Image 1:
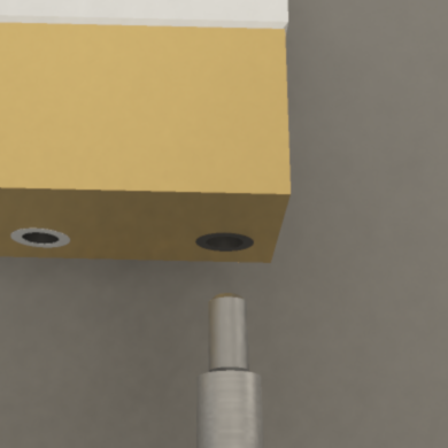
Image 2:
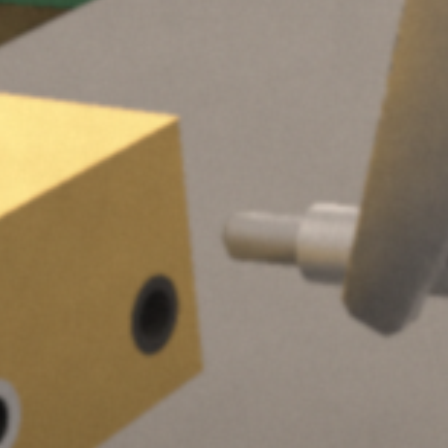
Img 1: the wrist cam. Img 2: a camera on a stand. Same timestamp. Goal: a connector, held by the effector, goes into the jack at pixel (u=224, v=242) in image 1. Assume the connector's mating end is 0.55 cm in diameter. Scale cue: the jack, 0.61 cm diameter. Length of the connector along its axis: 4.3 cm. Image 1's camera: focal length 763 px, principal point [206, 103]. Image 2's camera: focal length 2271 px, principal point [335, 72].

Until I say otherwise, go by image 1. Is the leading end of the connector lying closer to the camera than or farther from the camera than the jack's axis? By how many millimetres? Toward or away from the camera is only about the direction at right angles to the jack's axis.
closer, 11.5 mm
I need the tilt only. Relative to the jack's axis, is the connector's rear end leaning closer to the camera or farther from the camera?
closer
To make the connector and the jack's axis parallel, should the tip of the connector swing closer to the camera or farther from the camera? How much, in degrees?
closer, 2°
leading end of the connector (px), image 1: [227, 297]
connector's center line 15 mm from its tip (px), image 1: [229, 409]
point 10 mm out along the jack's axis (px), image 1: [224, 303]
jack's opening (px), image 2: [154, 314]
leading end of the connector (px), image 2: [232, 235]
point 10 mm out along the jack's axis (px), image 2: [226, 327]
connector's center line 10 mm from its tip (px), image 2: [308, 243]
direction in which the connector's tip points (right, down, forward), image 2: [-0.86, -0.05, 0.50]
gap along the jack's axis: 11.9 mm
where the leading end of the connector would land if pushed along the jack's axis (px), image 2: [145, 221]
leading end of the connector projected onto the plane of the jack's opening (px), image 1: [228, 217]
